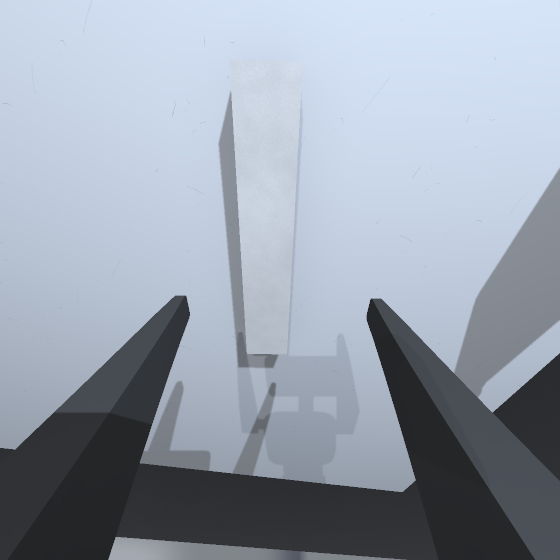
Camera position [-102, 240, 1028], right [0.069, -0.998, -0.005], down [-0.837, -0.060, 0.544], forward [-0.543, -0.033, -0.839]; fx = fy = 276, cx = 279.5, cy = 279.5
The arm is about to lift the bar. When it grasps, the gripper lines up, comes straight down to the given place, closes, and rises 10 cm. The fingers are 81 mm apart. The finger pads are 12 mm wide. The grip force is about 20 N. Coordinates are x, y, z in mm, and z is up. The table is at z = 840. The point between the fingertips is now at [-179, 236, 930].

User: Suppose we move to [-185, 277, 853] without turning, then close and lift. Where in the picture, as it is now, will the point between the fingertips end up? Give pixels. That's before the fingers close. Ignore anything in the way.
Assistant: [220, 239]

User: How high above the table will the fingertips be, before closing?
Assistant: 13 mm

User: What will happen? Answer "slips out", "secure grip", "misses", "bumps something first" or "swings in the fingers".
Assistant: bumps something first
